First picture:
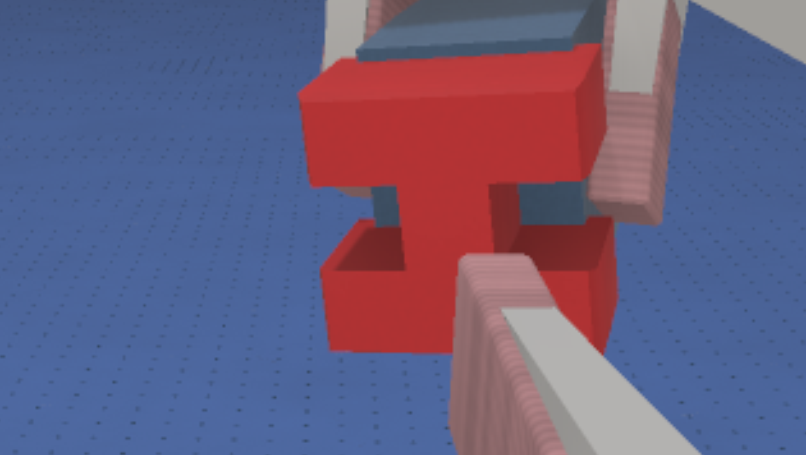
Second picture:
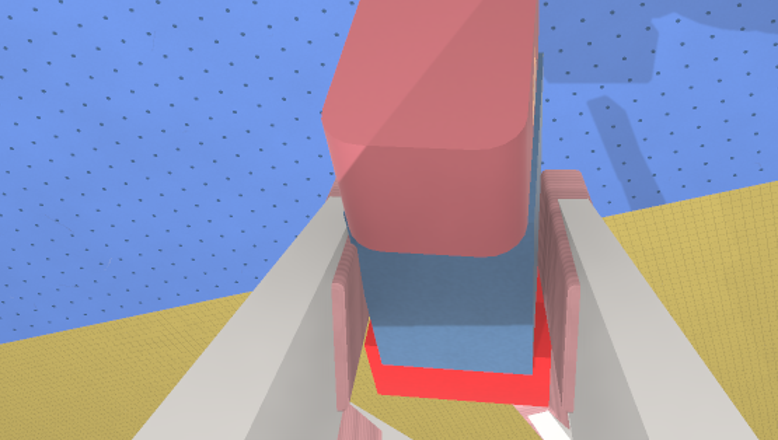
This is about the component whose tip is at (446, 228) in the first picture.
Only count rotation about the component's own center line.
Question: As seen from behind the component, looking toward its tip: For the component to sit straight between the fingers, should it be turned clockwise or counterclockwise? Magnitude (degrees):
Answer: 6° counterclockwise
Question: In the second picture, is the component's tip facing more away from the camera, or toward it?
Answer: away
